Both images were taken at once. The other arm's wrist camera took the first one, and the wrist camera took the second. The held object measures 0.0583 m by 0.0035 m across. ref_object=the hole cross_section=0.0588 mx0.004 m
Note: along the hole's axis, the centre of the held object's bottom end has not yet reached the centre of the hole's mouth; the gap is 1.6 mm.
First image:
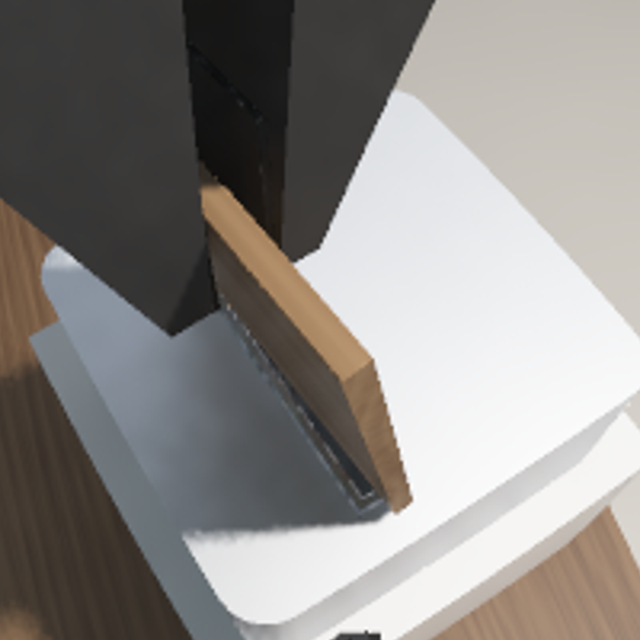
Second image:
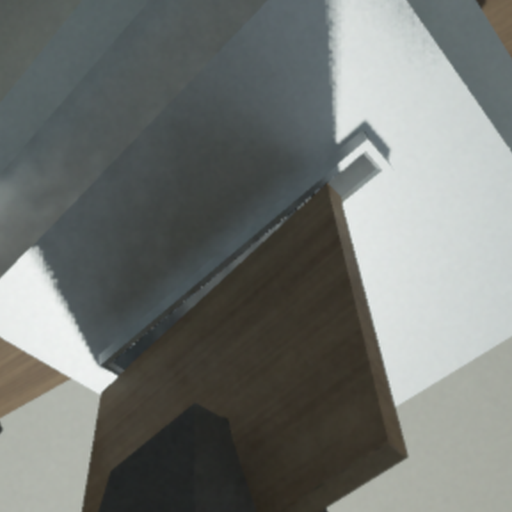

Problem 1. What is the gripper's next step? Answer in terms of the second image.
Tilt the held object's tail end 6.2° right and 9.5° to the far side, pivoting on its leading end. Twist it 3.5° clockwise, as seen from its tail end. Move the held object 5.1 mm right and 3.3 mm to the near side. Then slide it straight in.
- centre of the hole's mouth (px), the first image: [276, 350]
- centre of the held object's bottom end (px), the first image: [295, 372]
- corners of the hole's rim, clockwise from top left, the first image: [186, 239], [204, 229], [383, 482], [363, 495]
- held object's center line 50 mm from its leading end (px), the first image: [209, 216]
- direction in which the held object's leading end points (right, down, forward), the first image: [0.15, 0.29, 0.94]
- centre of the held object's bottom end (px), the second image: [207, 304]
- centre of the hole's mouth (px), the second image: [230, 278]
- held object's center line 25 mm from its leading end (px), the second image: [206, 391]
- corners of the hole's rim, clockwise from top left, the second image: [112, 364], [364, 155], [377, 170], [127, 373]
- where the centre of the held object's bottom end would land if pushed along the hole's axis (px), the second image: [206, 298]
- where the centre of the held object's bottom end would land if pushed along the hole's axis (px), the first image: [295, 377]
